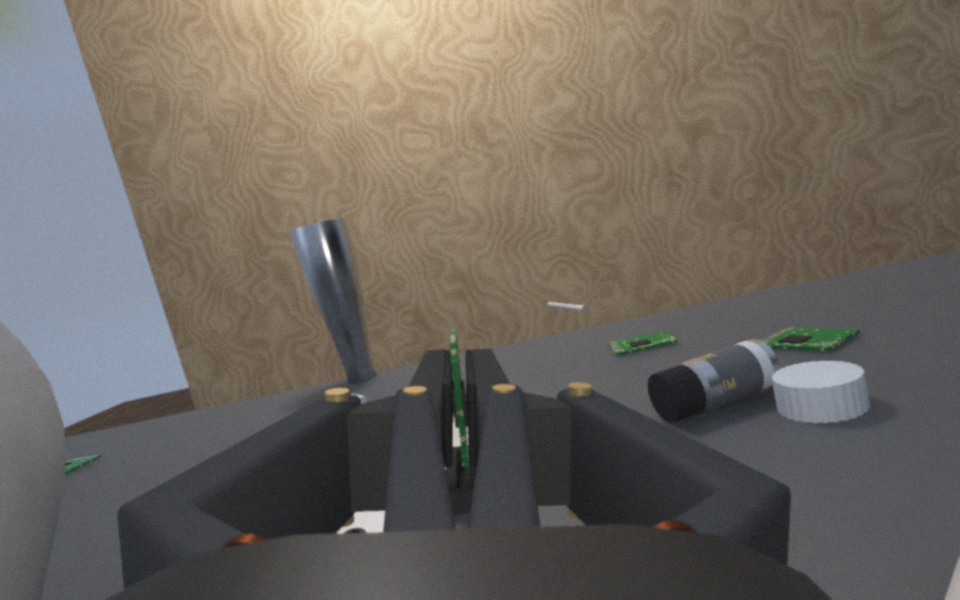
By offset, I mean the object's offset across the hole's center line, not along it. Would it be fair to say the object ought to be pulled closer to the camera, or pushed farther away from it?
pushed

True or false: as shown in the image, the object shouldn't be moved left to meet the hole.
False

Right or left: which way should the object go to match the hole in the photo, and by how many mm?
Left, 1.8 mm
